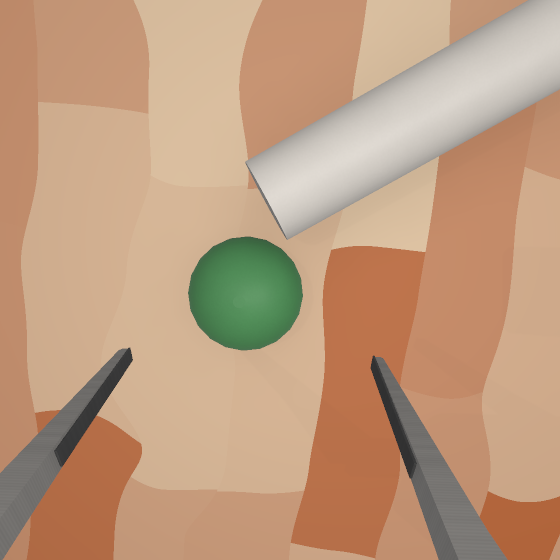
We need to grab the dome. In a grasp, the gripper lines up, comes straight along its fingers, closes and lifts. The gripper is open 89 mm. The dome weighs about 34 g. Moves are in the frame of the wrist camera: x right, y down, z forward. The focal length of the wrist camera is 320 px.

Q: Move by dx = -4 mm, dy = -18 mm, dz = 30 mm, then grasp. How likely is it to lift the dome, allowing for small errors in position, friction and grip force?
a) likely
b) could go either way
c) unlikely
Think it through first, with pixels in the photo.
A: Open fingertips: (153, 301) and (344, 307)
Their height above the table: 23 mm
Way in: clear.
The fingers overlap it by 8 mm from their tips.
They meet a corner or a slope.
That's too steep for friction to hold.
Answer: c
